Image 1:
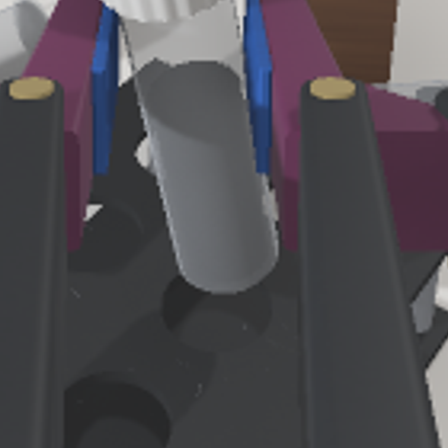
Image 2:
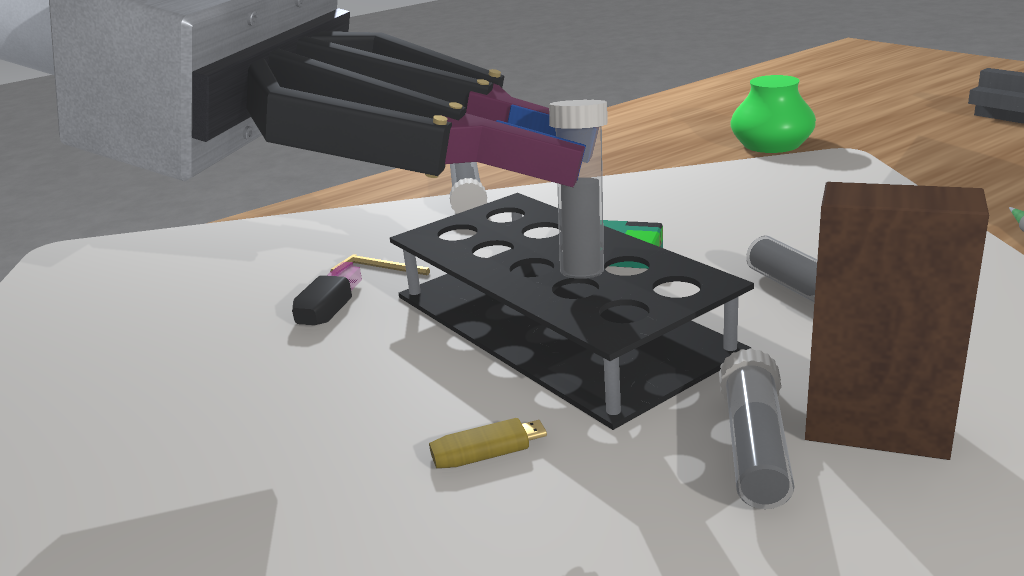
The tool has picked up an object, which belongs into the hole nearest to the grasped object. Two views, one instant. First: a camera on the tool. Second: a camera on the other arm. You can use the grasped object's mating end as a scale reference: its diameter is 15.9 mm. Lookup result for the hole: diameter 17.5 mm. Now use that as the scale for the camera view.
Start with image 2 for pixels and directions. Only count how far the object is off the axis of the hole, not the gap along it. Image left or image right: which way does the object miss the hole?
Image right
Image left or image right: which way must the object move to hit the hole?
Image left
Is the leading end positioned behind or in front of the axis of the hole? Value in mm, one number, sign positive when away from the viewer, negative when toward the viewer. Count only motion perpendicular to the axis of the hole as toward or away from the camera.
-2.6
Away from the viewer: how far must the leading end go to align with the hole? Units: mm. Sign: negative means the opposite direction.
2.6
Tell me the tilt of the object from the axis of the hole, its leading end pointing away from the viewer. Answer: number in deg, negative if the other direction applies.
-9.4
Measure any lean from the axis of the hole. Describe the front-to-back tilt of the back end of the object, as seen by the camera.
Leaning away from the camera
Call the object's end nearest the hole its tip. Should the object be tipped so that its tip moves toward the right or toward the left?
Its tip should move toward the right.
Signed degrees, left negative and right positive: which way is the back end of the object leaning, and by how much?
+1.9°
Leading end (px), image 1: [228, 256]
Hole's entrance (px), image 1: [216, 305]
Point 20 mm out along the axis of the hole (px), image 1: [218, 211]
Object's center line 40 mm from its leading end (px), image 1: [186, 55]
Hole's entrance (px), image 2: [575, 287]
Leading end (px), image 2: [582, 272]
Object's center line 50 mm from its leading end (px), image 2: [578, 134]
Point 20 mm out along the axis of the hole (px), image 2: [572, 238]
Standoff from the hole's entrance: 7.3 mm
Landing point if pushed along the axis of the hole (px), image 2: [583, 290]
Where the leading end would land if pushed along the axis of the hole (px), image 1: [228, 289]
